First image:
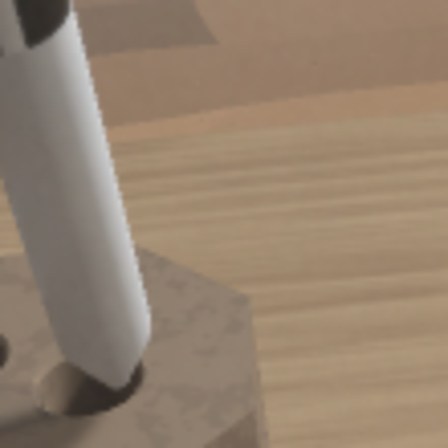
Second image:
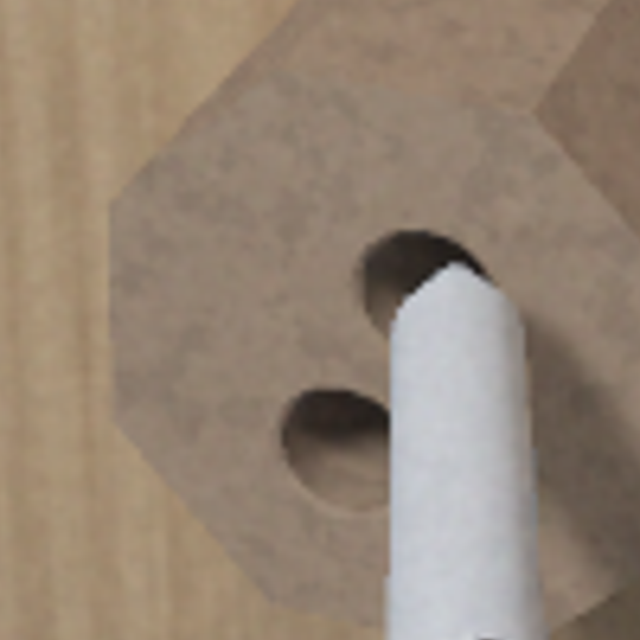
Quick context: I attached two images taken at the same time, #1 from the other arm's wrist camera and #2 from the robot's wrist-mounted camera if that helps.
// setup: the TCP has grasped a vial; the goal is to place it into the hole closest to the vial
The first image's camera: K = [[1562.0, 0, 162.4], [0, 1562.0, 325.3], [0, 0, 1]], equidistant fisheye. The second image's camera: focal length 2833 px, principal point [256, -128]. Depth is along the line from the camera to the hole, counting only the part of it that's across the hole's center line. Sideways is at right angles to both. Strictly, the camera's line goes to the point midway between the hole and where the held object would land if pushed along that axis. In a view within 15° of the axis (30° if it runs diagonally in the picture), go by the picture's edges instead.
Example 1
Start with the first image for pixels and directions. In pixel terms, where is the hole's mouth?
[87, 380]
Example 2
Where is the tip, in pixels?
[117, 378]
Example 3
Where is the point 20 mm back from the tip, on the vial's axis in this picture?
[81, 254]
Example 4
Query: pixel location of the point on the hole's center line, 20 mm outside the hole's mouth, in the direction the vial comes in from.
[52, 214]
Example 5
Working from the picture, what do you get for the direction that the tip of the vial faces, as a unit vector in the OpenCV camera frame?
[0.14, 0.58, 0.80]
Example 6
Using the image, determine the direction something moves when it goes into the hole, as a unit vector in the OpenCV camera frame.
[0.14, 0.81, 0.57]
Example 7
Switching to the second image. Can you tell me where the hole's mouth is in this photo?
[425, 301]
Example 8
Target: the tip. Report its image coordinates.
[456, 278]
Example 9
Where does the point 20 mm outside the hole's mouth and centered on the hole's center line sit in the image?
[334, 437]
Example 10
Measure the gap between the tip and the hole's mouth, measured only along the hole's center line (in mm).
1.9
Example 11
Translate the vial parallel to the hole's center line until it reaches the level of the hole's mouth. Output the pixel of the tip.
[464, 266]
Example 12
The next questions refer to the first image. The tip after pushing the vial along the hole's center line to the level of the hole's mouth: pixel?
[120, 394]
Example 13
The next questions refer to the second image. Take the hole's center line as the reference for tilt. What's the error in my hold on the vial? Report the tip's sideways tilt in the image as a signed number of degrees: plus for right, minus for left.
-16°
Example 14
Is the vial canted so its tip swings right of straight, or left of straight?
Left
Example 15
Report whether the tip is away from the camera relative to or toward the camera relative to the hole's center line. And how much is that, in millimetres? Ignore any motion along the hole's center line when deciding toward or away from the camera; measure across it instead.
4.5 mm toward
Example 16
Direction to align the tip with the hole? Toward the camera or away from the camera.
Away
